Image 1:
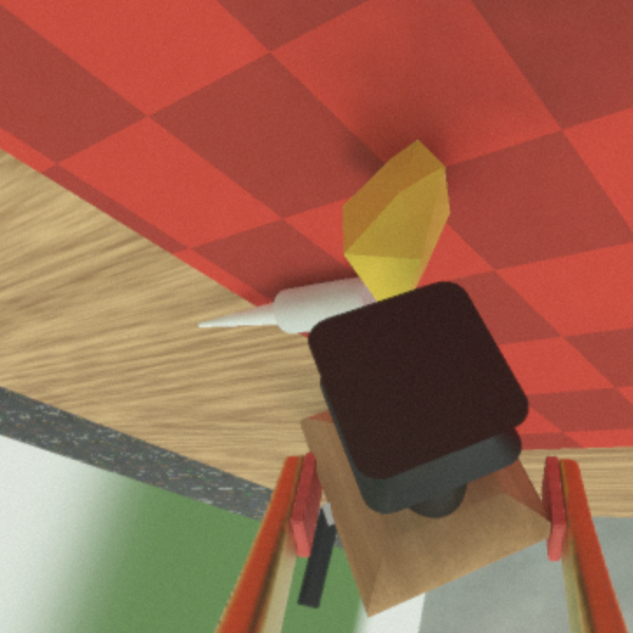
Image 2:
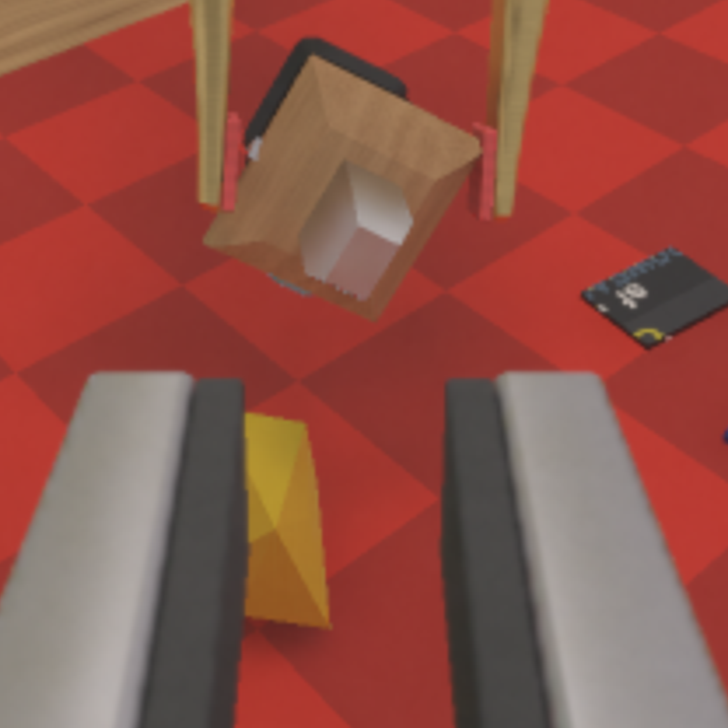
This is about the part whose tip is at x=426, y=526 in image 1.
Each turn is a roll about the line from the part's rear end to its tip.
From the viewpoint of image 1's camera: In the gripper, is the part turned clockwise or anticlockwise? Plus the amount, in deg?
anticlockwise, 25 degrees

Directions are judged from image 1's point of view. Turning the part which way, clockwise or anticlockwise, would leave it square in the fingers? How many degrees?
clockwise, 25 degrees

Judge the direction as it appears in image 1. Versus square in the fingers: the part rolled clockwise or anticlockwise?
anticlockwise

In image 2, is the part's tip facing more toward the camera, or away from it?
toward
